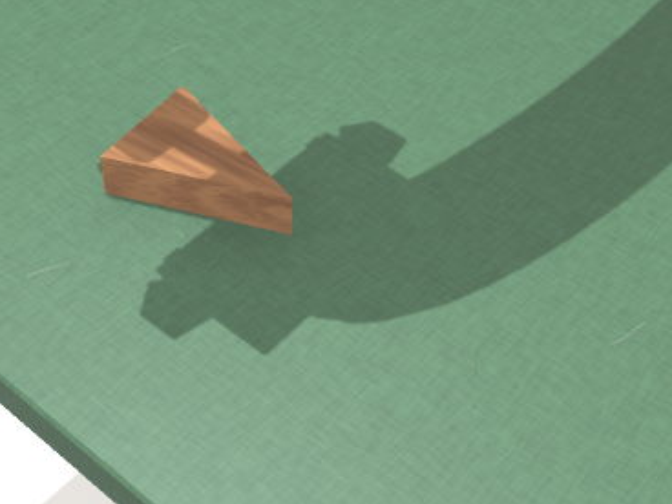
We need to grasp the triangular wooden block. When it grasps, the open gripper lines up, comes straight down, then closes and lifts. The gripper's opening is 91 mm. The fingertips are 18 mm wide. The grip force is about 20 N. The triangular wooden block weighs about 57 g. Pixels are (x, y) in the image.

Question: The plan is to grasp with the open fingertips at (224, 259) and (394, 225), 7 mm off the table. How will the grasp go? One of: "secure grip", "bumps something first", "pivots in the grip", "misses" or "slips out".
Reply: misses
